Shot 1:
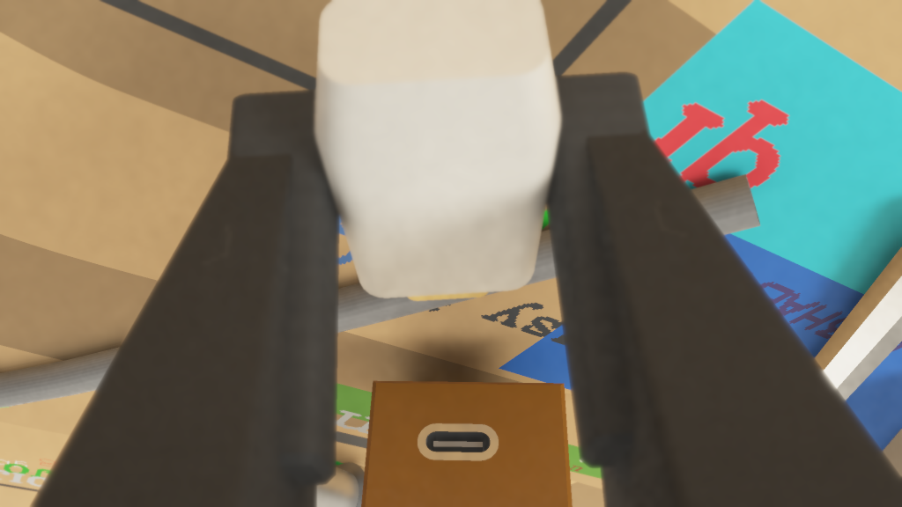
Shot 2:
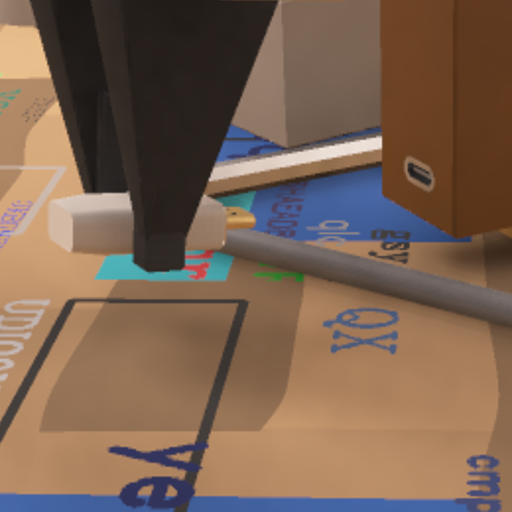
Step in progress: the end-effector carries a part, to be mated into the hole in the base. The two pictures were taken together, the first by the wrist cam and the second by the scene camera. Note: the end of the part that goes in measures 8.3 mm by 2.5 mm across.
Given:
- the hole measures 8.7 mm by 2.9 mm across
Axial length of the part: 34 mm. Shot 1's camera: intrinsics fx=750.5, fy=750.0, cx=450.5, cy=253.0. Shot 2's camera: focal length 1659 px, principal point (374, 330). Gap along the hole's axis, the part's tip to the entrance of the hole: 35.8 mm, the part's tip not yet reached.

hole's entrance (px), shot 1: (457, 441)
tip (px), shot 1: (447, 288)
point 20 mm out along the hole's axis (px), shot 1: (454, 375)
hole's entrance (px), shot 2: (419, 173)
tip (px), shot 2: (246, 217)
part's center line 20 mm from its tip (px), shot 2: (140, 222)
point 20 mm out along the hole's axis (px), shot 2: (324, 192)
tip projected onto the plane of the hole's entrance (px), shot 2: (420, 182)
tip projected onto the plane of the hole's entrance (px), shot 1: (455, 431)

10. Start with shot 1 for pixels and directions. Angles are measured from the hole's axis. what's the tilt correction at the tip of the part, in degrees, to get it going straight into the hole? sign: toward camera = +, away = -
+8°

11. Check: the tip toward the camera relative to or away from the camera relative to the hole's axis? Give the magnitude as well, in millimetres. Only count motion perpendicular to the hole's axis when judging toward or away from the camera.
1.5 mm away

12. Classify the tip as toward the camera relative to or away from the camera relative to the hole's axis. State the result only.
away

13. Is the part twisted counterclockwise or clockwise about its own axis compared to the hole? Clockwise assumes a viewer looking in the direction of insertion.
counterclockwise

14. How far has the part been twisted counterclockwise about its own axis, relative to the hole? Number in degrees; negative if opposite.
4
